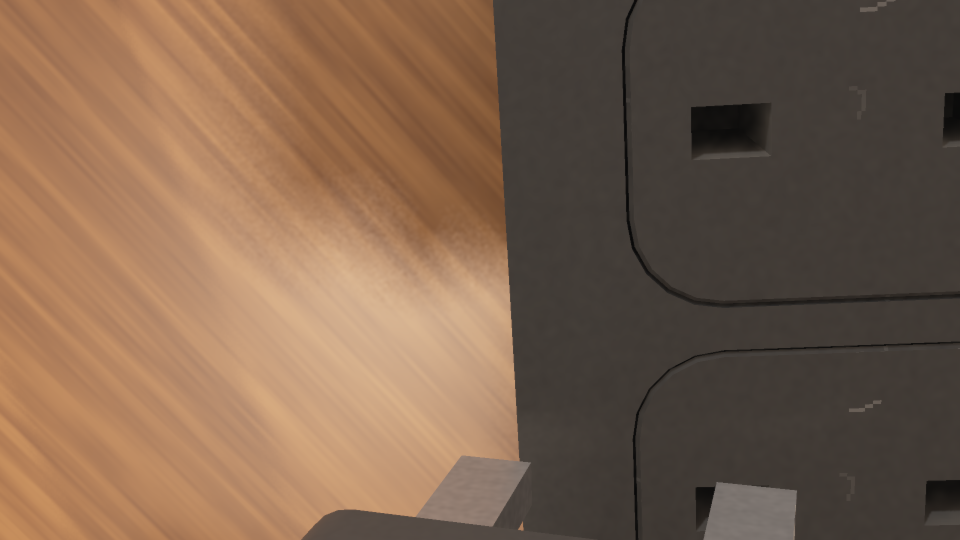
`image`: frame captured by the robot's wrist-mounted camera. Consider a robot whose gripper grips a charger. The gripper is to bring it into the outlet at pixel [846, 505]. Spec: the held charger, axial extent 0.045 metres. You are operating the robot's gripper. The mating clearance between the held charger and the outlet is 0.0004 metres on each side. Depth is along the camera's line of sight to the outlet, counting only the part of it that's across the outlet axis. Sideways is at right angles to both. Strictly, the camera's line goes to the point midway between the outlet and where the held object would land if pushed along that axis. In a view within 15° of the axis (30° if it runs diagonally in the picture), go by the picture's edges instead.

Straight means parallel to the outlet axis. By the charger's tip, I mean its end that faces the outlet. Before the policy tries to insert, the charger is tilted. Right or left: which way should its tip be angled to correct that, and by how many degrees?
Left, 13 degrees
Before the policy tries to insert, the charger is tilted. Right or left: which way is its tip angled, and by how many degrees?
Right, 13 degrees
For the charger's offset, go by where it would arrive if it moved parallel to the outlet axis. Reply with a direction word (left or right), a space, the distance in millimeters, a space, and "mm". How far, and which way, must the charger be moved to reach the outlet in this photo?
right 18.5 mm
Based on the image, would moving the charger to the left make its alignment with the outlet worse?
Yes
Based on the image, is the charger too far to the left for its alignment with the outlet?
Yes
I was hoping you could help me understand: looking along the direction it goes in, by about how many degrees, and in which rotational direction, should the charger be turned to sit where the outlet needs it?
2° counterclockwise
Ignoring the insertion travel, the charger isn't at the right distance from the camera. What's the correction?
Move it farther from the camera.
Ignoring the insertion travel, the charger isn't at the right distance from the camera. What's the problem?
It's too close to the camera.
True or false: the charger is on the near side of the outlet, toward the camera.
True
